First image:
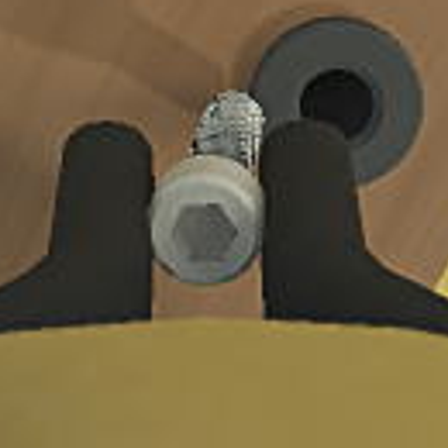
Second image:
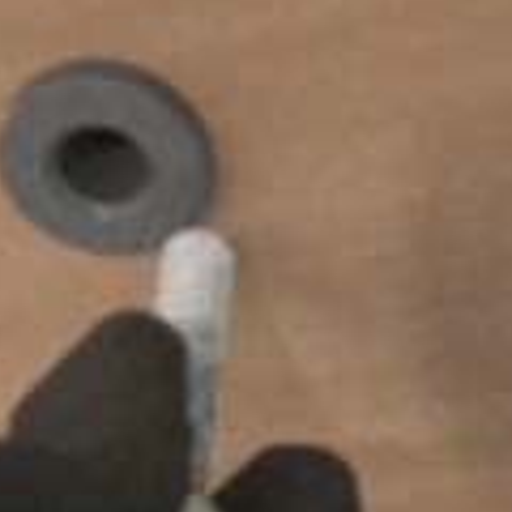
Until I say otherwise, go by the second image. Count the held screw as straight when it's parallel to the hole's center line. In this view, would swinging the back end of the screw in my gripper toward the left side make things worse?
No
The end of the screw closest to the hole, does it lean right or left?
It leans left.
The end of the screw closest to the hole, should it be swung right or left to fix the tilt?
It should be swung right.
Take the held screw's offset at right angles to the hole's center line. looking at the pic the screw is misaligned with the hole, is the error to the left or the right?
to the right
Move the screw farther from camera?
No
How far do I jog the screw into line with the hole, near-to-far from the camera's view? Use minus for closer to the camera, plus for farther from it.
-4.0 mm
